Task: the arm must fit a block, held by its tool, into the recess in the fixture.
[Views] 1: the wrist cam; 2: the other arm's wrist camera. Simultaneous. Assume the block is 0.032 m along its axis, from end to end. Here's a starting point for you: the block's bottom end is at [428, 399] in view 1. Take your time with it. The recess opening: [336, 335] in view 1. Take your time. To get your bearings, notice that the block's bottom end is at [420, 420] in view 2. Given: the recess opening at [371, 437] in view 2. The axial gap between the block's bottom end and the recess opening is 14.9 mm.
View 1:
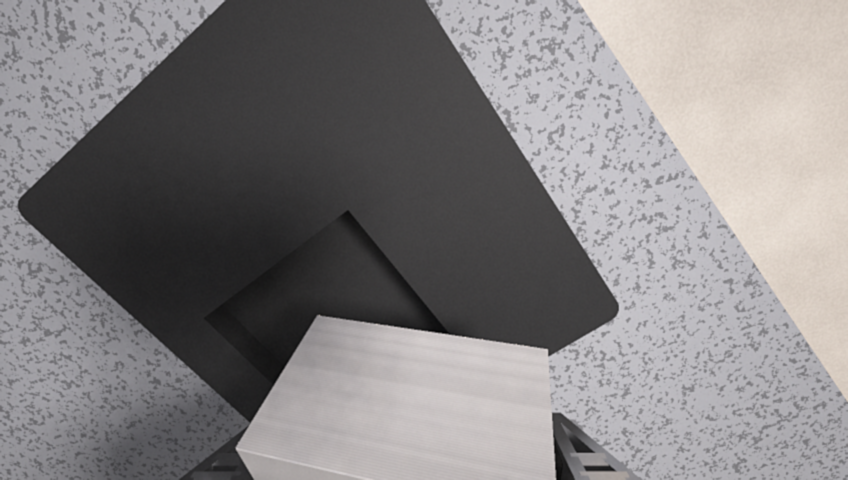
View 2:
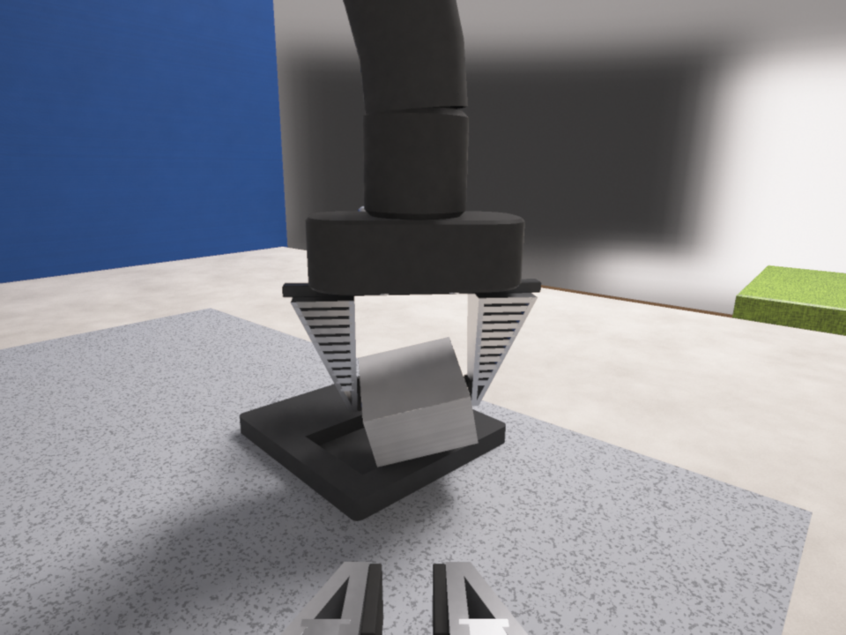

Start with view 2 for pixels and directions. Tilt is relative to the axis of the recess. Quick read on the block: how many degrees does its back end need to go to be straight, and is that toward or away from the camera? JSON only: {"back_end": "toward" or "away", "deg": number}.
{"back_end": "away", "deg": 17}

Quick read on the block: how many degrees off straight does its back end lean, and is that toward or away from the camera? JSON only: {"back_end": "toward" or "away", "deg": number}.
{"back_end": "toward", "deg": 17}

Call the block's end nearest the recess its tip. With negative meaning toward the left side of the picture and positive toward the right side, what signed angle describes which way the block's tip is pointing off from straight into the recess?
+11°

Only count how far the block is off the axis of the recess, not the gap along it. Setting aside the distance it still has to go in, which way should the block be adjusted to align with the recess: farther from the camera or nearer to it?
Farther

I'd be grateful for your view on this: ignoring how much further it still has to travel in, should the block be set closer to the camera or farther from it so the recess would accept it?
farther
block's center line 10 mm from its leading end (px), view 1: [420, 436]
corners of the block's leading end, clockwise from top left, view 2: [370, 399], [457, 379], [478, 443], [377, 467]
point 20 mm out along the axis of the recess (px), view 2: [370, 406]
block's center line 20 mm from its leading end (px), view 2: [414, 393]
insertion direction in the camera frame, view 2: [-0.01, 0.96, 0.27]
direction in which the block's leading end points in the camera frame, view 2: [0.17, 0.82, 0.54]
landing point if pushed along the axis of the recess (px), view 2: [420, 444]
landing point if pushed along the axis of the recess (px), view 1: [427, 364]

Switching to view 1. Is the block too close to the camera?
No.

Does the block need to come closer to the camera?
Yes.
